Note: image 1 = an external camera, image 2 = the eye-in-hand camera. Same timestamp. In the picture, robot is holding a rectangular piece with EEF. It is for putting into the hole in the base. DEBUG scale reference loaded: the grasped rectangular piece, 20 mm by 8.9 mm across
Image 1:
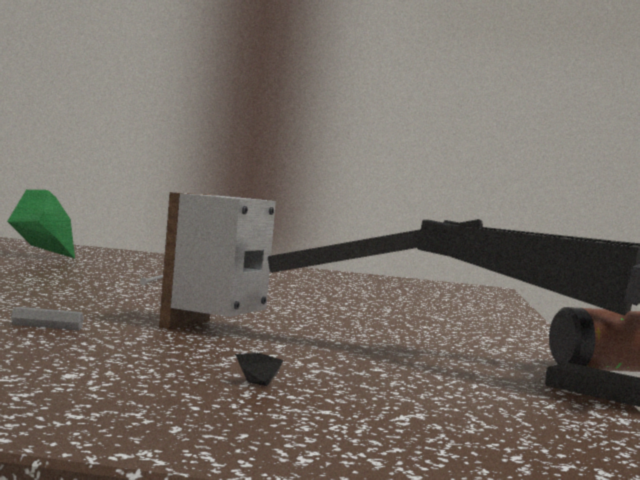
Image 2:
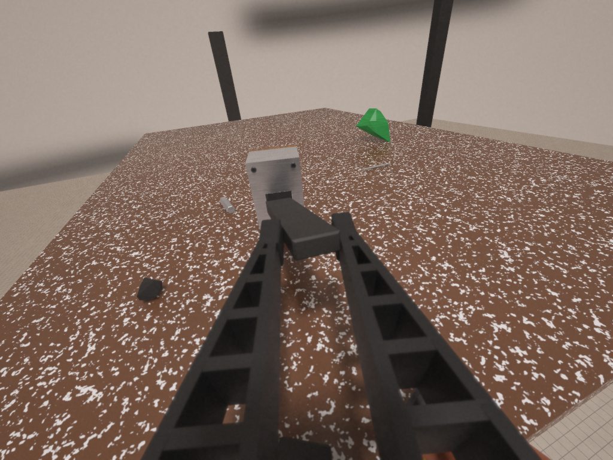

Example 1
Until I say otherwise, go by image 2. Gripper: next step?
Tilt the rectangular piece's tail end 8 degrees to the left and 17 degrees further from the camera, pivoting on its tip. Then guide it straight in.
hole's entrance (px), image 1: (253, 261)
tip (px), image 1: (273, 264)
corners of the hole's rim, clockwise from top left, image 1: (244, 251), (263, 250), (262, 270), (243, 272)
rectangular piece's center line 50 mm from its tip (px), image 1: (366, 247)
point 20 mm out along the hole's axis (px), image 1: (288, 265)
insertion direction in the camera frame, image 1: [-0.92, -0.10, 0.38]
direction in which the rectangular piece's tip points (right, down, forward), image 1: [-0.96, 0.17, 0.22]
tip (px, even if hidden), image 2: (278, 204)
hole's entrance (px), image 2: (279, 198)
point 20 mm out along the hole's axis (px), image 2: (279, 209)
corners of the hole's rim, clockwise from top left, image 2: (265, 194), (291, 191), (292, 202), (267, 205)
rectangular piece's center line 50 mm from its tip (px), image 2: (290, 217)
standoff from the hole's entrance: 12 mm
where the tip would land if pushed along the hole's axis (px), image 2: (278, 198)
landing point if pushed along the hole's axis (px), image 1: (253, 261)
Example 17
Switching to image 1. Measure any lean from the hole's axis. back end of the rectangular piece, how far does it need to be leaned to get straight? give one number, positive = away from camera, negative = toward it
-9°
